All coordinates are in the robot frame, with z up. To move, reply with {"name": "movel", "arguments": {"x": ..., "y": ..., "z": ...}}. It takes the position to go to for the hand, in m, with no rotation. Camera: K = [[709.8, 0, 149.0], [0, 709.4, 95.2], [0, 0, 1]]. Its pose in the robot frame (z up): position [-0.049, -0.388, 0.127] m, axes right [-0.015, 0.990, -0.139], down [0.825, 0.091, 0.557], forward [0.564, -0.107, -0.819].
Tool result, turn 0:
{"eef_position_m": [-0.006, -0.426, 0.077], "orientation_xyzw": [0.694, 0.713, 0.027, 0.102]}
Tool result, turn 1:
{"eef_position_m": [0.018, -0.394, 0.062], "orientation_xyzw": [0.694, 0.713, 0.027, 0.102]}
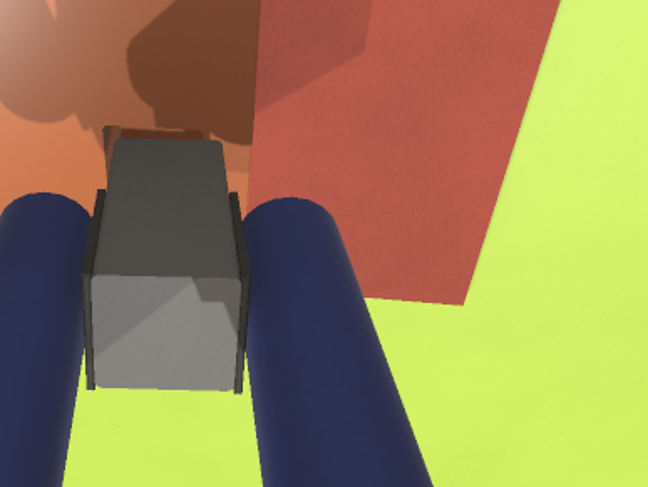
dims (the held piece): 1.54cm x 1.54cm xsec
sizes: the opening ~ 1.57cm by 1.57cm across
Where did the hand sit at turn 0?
[-0.006, -0.426, 0.077]

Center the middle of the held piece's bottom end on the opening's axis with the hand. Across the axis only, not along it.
{"name": "movel", "arguments": {"x": 0.022, "y": -0.397, "z": 0.062}}

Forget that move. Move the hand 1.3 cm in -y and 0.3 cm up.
{"name": "movel", "arguments": {"x": 0.018, "y": -0.407, "z": 0.065}}
